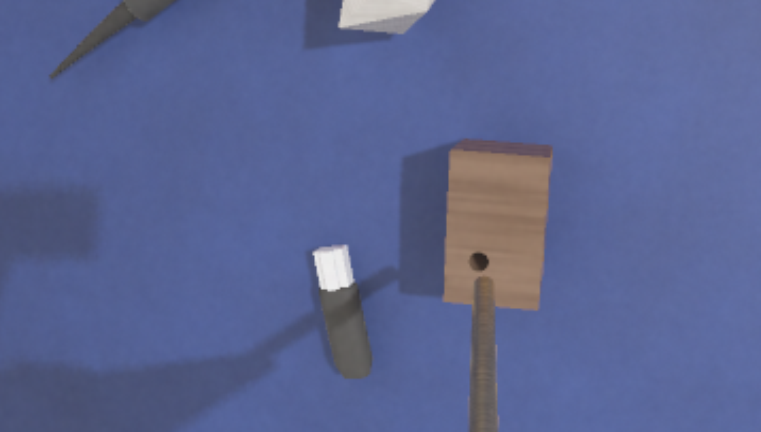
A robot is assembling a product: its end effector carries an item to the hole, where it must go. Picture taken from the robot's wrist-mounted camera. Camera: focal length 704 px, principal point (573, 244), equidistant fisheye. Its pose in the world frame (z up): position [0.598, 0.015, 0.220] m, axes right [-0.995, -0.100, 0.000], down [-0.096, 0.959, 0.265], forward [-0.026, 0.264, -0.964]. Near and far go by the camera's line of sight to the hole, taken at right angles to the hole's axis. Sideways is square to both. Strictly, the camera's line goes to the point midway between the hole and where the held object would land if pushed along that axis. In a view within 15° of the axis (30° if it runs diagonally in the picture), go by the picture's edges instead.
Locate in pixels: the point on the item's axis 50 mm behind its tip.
(483, 380)

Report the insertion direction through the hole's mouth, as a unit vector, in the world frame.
[0.00, 0.00, -1.00]

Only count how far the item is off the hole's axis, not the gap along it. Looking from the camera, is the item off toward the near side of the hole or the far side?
Near side

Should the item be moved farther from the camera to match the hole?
Yes

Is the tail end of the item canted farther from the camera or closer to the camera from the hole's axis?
Farther

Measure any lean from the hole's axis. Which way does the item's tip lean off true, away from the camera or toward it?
Toward

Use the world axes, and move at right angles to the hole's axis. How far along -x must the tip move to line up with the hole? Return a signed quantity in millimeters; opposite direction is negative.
-4.7

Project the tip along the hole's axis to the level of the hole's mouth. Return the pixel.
(492, 261)

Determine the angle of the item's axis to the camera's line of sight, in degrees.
26.6°

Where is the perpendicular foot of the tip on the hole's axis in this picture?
(468, 285)

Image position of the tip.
(483, 285)

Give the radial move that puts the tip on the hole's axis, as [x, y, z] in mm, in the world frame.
[4.7, 0.5, 0.0]

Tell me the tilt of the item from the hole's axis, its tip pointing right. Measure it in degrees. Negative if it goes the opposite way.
-9.0

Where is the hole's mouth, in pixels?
(478, 261)

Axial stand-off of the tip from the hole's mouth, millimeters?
24.8 mm

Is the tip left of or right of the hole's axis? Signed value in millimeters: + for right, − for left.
4.3

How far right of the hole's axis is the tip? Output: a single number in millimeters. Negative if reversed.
4.3
